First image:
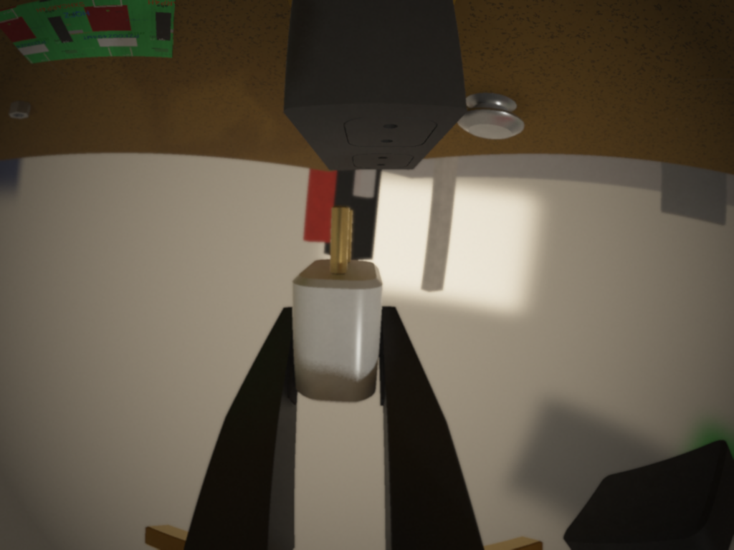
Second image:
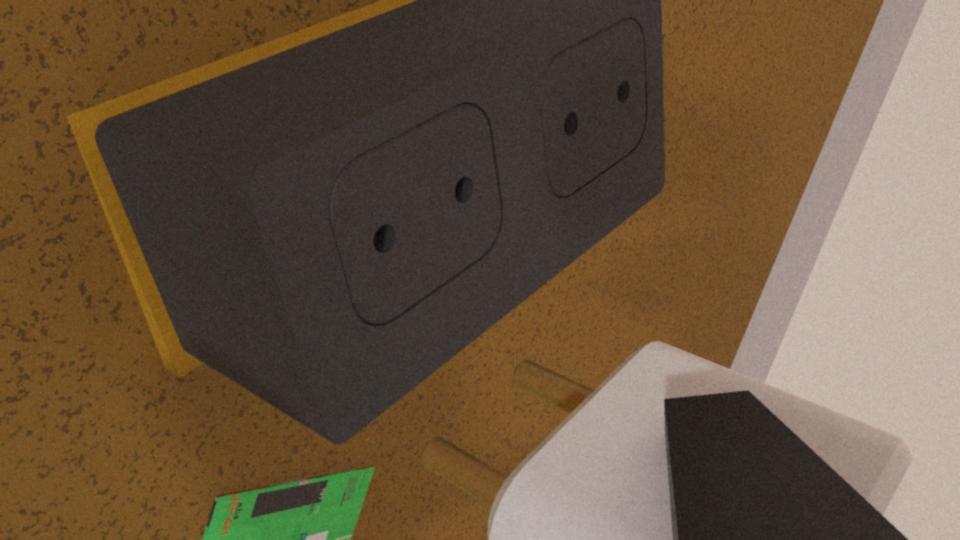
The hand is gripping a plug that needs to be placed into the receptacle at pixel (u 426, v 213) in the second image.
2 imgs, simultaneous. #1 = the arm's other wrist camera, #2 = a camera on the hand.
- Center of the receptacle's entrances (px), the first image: (388, 134)
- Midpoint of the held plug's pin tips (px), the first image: (343, 207)
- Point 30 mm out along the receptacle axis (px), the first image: (389, 217)
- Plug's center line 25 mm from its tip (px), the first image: (340, 294)
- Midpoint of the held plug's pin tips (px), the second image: (477, 409)
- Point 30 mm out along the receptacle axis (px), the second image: (573, 257)
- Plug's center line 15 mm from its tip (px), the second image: (565, 456)
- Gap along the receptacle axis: 27.2 mm
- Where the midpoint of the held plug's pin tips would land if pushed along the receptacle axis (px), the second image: (352, 347)
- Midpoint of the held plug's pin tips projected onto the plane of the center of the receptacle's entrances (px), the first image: (342, 115)
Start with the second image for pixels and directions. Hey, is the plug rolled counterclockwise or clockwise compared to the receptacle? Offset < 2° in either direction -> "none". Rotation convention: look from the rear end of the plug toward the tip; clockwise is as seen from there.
none
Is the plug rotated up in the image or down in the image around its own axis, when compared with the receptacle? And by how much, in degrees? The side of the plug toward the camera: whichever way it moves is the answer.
0°
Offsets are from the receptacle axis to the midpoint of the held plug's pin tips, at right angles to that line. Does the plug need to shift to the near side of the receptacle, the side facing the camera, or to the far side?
far
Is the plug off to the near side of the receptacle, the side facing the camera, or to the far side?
near
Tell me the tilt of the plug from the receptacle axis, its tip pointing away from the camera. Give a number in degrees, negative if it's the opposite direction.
-2
